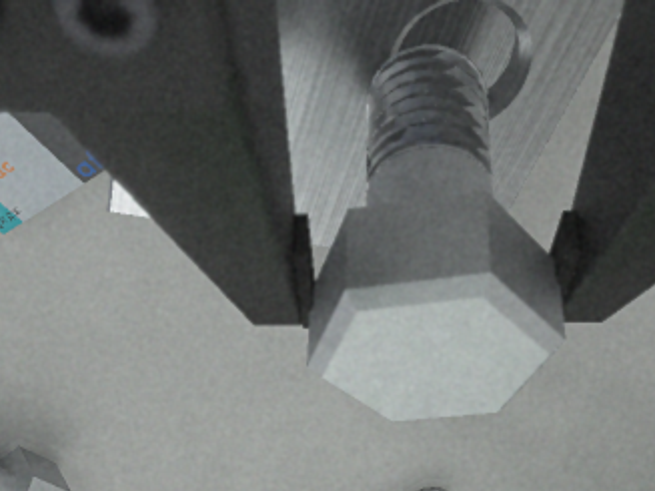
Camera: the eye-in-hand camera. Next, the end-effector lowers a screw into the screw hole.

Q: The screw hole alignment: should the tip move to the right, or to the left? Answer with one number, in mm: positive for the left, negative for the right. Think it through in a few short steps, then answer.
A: Tip at (426, 94), screw hole at (459, 68)
Gap along the axis ≈ 2.1 mm
Pushed straight in, it lands at (424, 85)
Its miss has a component of 38.6 px to the left
Scale that way ≈ 7.76 px/mm
Offset = 38.6 / 7.76 = 5.0 mm
=> -5.0
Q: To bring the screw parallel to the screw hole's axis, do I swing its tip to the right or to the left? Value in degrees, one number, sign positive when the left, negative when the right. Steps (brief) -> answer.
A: Tip at (426, 94)
30 mm back along its center line: (430, 272)
If it were straight, that would be at (470, 252)
The difference has a component of 44.1 px to the left
At about 8.81 px/mm, that's 44.1 / 8.81 = 5.0 mm
Its rear end leans asin(5.0 / 30) = 10° that way, so its tip points to the right
=> 10
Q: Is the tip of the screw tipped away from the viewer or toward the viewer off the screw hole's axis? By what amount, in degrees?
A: 3° toward
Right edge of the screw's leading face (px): (480, 80)
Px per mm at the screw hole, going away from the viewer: 6.7
